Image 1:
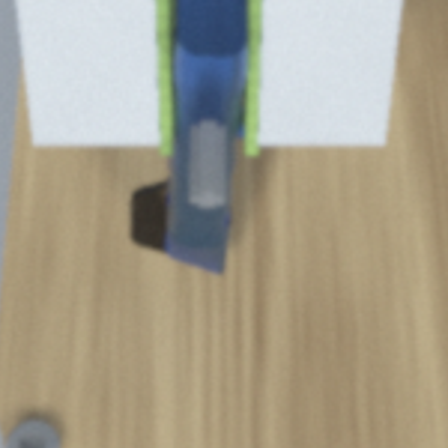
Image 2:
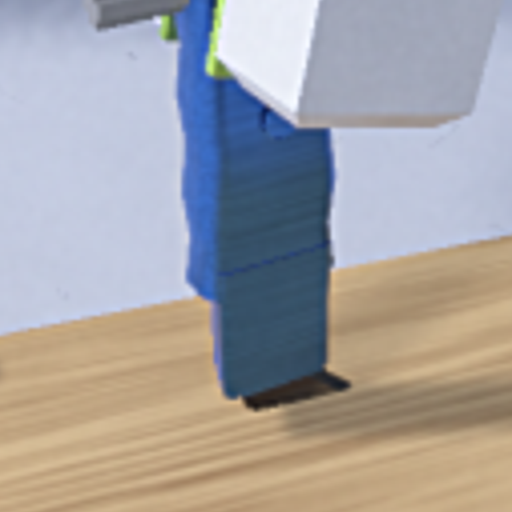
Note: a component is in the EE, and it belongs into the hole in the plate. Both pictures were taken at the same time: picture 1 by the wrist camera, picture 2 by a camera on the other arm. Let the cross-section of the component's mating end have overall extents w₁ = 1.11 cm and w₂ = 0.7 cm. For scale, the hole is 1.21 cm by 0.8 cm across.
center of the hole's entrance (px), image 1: (162, 216)
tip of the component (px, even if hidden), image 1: (196, 231)
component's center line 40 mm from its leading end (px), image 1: (208, 63)
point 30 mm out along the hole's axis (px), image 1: (155, 72)
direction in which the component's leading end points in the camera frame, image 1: [-0.04, 0.52, 0.85]
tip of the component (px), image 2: (262, 366)
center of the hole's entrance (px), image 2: (285, 381)
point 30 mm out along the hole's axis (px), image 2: (311, 98)
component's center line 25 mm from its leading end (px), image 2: (258, 129)
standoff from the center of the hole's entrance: 5.4 mm
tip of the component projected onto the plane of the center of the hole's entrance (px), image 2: (258, 413)
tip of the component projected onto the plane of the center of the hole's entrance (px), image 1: (196, 254)
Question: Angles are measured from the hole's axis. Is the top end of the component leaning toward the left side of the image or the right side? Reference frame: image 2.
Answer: Left side
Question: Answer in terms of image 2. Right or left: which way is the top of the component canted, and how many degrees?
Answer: Left, 4 degrees
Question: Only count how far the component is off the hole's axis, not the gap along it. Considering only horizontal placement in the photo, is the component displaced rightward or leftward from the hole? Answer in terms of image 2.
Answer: It's displaced leftward.
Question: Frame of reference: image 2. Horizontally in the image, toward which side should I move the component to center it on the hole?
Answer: The right.
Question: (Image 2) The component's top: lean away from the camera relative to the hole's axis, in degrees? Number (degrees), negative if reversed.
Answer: -5
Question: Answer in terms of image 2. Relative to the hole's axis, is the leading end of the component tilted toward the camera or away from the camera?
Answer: away
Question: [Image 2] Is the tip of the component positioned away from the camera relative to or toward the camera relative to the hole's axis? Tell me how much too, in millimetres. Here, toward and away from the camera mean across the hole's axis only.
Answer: toward, 6.5 mm
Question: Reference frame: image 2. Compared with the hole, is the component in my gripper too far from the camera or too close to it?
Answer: It's too close to the camera.
